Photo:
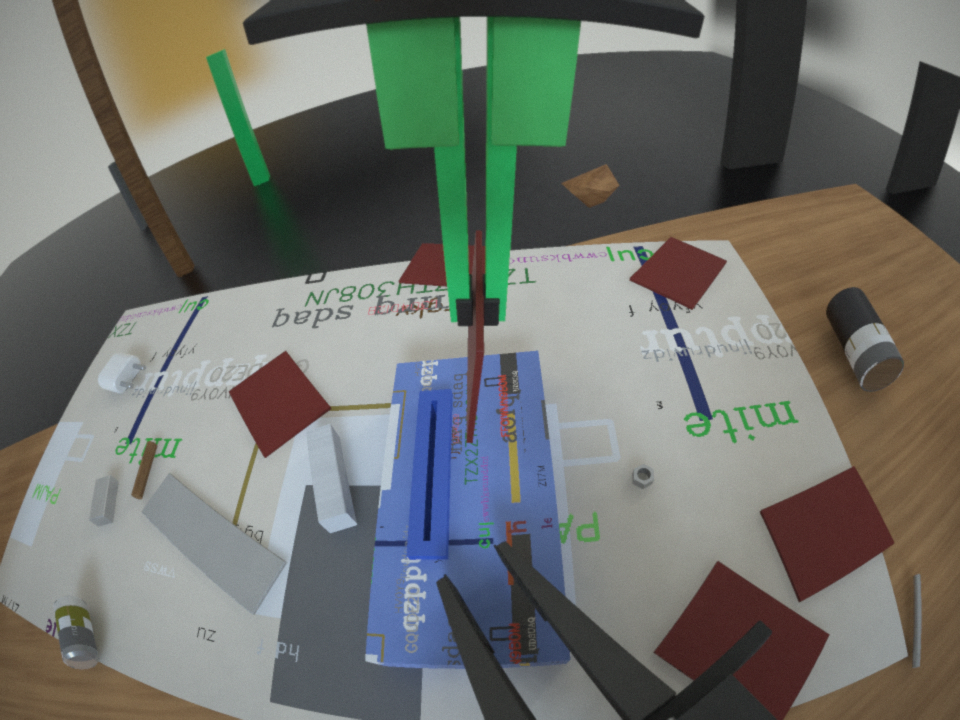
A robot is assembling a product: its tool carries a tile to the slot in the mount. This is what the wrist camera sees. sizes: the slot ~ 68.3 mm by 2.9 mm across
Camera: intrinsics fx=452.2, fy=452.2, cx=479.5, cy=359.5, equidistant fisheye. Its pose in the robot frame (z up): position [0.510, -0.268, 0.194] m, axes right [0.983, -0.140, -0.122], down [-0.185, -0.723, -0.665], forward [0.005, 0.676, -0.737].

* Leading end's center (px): (470, 374)
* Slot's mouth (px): (430, 464)
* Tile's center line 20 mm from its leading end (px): (473, 340)
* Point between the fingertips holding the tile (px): (477, 312)
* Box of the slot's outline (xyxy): [423, 400, 437, 540]
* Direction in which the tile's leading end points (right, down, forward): [-0.08, 0.68, 0.73]
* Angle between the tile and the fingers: 13.5°
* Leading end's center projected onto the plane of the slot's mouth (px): (476, 404)

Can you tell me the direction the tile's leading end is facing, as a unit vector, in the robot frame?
[-0.20, 0.01, -0.98]

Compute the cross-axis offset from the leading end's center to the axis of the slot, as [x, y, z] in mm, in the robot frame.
[-23.4, -27.0, 0.0]

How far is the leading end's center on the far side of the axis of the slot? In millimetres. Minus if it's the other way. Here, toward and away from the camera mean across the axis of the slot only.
23

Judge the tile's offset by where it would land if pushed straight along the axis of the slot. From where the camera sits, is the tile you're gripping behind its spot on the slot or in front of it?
Behind

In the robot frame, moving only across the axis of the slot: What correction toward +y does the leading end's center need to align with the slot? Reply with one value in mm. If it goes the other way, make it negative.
-27

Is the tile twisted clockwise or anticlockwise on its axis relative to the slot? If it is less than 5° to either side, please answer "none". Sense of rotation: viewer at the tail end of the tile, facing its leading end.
none

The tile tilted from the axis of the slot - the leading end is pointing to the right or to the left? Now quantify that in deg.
11.5° left

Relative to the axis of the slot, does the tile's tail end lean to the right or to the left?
Right

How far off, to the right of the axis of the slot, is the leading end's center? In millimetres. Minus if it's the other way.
27

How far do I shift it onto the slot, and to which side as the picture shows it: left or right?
27 mm to the left

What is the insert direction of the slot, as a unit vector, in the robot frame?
[0.00, 0.00, -1.00]
